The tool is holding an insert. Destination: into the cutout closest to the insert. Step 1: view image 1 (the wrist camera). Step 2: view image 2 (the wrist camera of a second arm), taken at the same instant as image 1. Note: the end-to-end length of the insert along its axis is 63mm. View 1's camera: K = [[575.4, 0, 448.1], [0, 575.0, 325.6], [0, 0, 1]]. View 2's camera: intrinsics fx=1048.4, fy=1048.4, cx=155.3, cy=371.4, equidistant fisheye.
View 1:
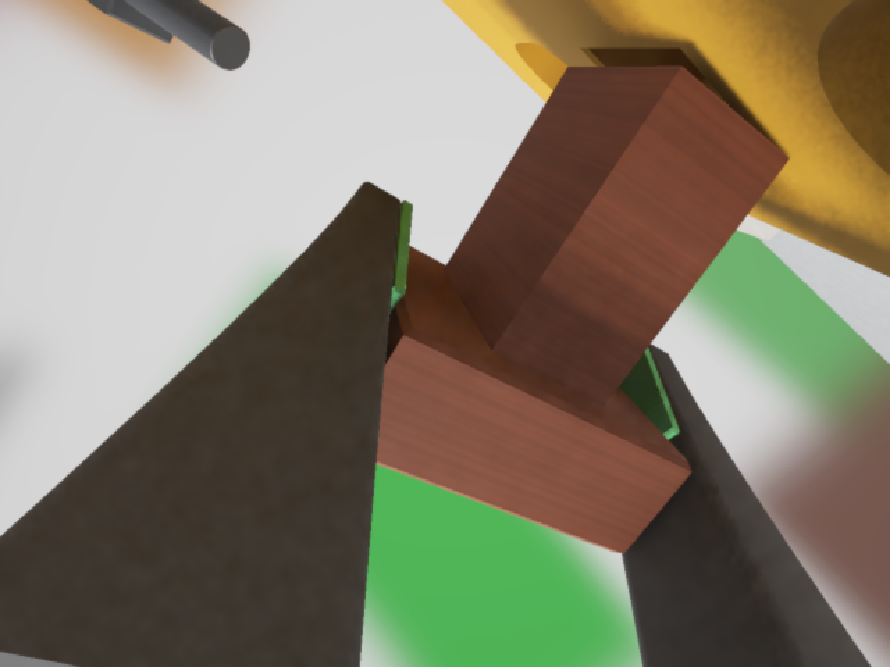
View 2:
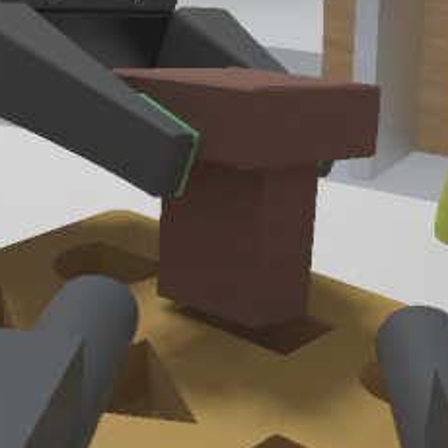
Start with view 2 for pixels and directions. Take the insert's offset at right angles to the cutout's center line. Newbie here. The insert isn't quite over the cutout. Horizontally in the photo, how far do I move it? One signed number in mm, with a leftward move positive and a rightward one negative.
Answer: -7.0 mm
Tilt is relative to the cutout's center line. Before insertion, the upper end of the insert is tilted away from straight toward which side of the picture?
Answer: Right
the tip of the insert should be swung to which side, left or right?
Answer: right
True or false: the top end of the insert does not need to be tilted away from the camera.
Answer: True
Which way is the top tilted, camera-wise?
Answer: Away from the camera.
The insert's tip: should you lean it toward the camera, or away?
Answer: away
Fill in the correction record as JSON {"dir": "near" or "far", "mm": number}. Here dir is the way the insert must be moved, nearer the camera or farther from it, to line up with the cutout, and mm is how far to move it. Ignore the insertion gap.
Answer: {"dir": "near", "mm": 2.4}
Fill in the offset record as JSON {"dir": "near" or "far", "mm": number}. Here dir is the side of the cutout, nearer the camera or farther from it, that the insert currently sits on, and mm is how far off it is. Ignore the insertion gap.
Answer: {"dir": "far", "mm": 2.4}
